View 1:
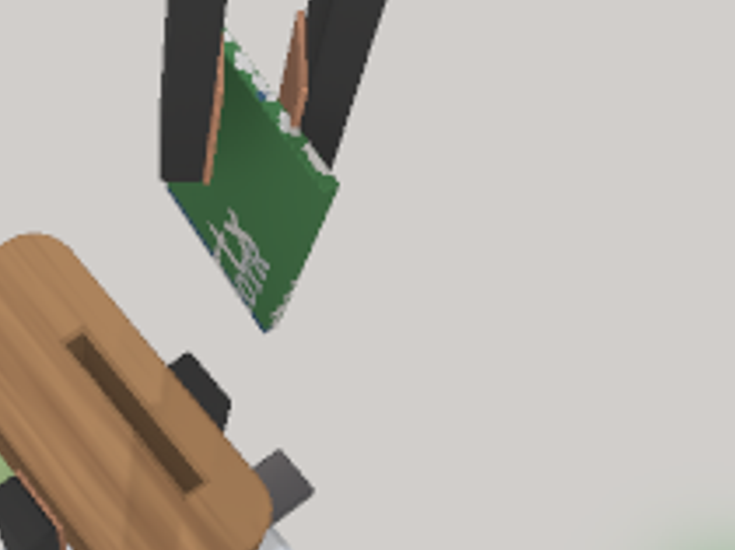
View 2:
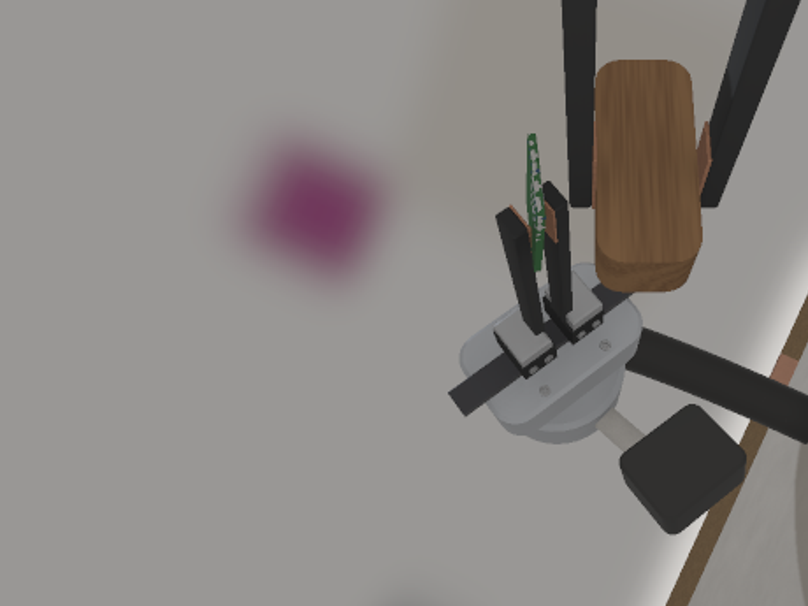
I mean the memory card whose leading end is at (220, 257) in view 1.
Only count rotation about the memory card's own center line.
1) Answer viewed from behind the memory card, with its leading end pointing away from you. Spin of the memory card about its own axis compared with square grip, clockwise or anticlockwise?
Anticlockwise
